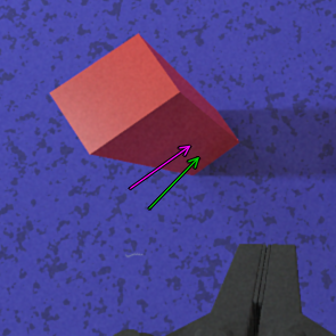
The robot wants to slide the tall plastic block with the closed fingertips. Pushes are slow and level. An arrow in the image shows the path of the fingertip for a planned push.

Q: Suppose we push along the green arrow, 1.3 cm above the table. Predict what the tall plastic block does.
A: It slides, and turns counterclockwise by about 25° (seen from above).
